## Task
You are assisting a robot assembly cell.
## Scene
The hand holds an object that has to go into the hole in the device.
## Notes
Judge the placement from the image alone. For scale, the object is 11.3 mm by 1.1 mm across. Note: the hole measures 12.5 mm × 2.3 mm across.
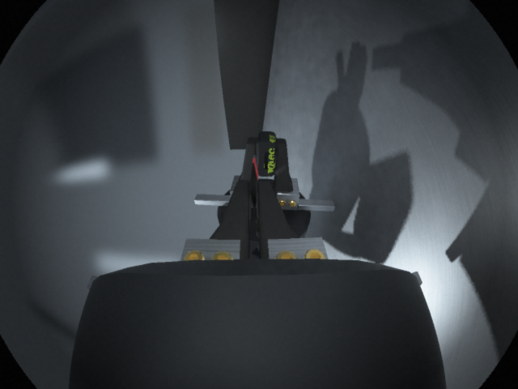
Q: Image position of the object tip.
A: [256, 163]
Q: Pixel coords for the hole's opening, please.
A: [266, 161]
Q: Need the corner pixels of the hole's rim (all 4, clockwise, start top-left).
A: [264, 152], [268, 152], [267, 169], [264, 169]
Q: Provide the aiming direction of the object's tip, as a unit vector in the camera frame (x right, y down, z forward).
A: [0.04, -0.61, 0.79]
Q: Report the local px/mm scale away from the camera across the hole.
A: 1.4
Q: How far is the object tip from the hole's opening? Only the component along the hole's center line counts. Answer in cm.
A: 0.85 cm
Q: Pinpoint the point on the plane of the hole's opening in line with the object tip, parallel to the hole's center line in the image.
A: [257, 157]
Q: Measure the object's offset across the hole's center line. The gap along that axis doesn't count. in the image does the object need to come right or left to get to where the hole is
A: right
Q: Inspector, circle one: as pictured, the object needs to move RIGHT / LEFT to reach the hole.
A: Right
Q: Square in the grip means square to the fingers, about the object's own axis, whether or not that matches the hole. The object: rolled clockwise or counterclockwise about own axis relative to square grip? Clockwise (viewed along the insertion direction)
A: Counterclockwise
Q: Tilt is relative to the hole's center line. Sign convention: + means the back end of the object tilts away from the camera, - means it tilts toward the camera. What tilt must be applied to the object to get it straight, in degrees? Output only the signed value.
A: +3
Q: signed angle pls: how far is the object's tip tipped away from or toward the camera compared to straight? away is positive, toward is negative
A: +3°
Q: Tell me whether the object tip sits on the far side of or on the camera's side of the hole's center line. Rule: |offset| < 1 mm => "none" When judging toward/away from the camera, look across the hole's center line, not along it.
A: Camera's side
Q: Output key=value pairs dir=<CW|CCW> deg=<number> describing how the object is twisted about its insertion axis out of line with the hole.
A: dir=CCW deg=10
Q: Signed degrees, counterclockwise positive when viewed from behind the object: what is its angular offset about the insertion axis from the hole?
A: +10
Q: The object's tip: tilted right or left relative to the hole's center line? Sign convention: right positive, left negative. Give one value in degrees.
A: -1
